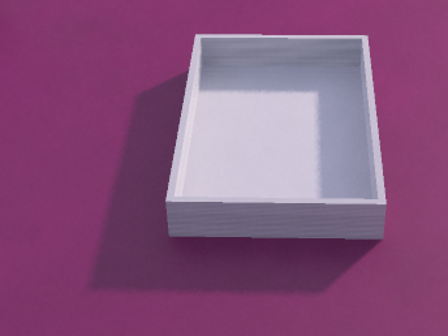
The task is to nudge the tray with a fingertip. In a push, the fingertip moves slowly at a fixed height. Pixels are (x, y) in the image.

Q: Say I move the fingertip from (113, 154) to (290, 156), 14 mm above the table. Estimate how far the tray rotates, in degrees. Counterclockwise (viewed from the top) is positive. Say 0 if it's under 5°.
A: 32
